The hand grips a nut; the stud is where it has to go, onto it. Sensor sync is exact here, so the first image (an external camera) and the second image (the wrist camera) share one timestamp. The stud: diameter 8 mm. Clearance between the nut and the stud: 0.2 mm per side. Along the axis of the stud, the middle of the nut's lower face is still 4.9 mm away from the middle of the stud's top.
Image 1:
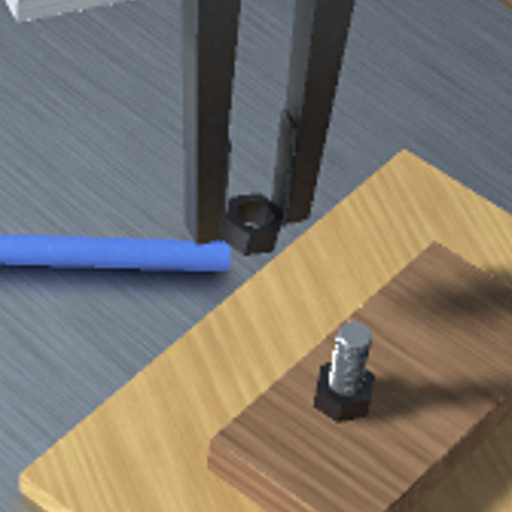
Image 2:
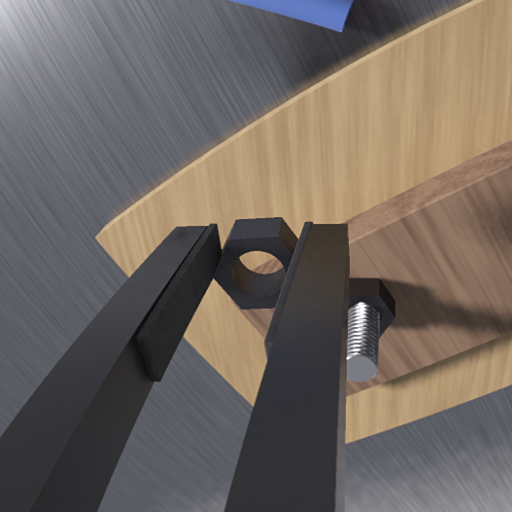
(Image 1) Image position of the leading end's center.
[249, 235]
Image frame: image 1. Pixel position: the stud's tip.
[355, 334]
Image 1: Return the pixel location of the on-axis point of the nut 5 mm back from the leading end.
[253, 219]
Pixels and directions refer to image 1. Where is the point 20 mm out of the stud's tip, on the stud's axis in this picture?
[367, 274]
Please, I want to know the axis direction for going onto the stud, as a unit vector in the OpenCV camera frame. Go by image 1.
[-0.03, 0.59, 0.81]
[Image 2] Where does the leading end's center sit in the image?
[263, 252]
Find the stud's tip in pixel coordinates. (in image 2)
[358, 369]
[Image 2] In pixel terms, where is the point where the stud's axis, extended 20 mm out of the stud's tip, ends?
[352, 448]
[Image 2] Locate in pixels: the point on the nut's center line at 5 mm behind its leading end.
[259, 268]
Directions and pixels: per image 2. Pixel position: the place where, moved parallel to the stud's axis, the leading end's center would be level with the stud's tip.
[269, 237]
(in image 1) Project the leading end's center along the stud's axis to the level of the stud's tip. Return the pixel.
[247, 250]
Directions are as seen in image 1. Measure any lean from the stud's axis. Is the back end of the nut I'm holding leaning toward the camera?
No.
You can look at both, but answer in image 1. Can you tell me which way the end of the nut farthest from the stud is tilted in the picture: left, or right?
Right
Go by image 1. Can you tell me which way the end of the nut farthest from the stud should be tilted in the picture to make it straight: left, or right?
Left
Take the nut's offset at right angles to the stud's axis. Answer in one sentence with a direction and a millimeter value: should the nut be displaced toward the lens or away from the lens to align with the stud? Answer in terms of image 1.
It should be displaced 20.4 mm toward the lens.
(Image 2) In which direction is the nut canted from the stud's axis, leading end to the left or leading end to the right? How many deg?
Left, 6°
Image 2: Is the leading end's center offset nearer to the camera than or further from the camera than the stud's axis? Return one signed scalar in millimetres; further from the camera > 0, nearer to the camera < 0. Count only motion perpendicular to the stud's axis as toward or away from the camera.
-26.9
